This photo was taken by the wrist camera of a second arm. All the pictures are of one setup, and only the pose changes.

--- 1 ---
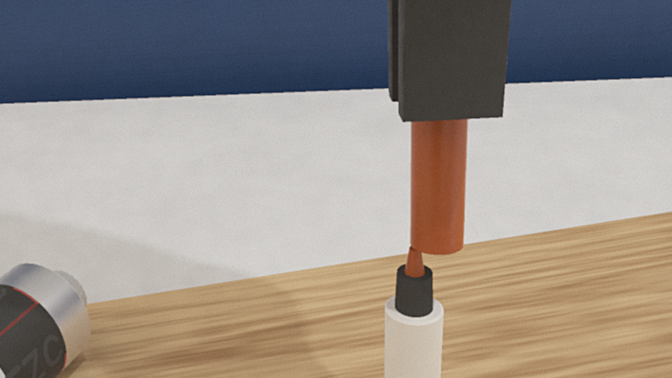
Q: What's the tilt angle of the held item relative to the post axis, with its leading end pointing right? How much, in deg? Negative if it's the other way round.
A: 1
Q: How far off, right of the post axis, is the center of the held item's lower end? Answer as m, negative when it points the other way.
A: 0.0053
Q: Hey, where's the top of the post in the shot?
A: (415, 247)
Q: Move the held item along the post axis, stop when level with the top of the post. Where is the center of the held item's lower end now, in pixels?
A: (436, 248)
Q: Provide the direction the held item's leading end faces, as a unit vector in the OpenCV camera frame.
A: [0.09, 0.95, 0.31]

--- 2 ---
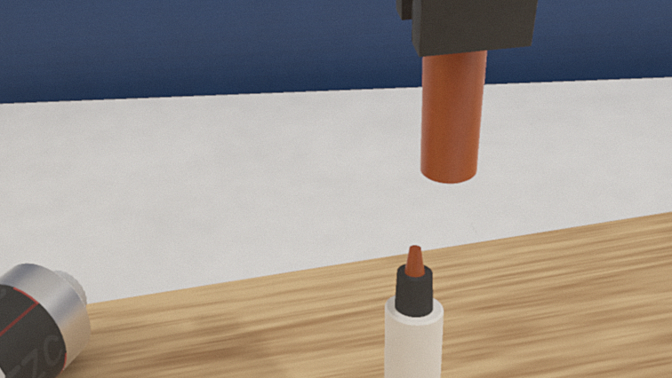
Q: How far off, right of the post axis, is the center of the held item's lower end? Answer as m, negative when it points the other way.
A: 0.0074
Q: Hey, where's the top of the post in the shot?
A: (415, 247)
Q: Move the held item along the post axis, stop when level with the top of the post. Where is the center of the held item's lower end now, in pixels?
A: (444, 248)
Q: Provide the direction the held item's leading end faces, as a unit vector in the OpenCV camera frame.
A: [0.14, 0.84, 0.52]
